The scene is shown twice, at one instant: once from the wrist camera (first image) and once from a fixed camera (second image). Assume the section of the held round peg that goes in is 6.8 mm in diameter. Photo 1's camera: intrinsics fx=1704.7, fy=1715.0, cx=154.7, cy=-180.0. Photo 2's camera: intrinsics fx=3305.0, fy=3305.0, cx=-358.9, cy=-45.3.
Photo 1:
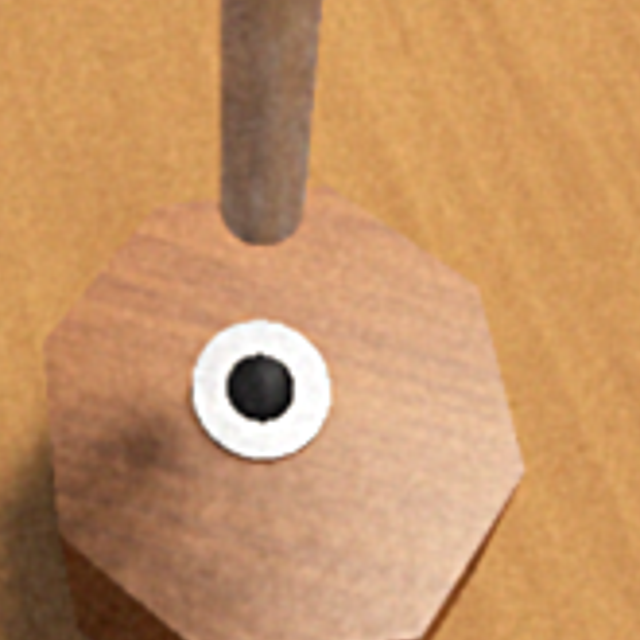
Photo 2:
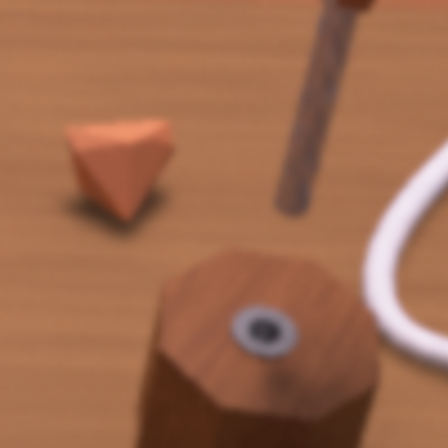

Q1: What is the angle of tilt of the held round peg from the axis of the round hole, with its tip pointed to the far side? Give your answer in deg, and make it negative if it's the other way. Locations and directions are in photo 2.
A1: 1
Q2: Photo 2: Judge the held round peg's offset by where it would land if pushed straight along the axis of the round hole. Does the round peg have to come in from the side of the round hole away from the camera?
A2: No
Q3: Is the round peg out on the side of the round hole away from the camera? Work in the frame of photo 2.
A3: No
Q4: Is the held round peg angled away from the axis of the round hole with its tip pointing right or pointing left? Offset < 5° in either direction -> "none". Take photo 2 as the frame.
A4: none
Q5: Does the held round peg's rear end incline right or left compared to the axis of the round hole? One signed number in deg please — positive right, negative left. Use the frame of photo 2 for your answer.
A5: 0
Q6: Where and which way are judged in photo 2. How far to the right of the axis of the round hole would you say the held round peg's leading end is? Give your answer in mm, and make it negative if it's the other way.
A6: -1.1
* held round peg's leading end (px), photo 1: (261, 206)
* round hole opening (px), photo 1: (260, 387)
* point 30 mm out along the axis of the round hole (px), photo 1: (274, 256)
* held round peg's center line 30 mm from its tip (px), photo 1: (270, 3)
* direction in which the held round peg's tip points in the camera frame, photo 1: [0.03, 0.62, 0.79]
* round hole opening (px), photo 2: (264, 331)
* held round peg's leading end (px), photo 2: (291, 205)
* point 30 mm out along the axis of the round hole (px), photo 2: (291, 227)
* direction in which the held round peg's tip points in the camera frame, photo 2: [-0.04, 0.74, 0.67]
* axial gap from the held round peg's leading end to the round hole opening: 37.0 mm
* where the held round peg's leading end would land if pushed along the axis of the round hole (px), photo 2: (258, 334)
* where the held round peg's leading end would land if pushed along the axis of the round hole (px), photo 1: (246, 376)
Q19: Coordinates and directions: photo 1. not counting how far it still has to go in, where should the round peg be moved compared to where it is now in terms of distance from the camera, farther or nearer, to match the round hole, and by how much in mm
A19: nearer, 1.0 mm
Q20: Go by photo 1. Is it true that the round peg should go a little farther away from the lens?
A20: No
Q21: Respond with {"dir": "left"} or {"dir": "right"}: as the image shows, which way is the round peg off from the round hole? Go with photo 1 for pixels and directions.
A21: {"dir": "left"}
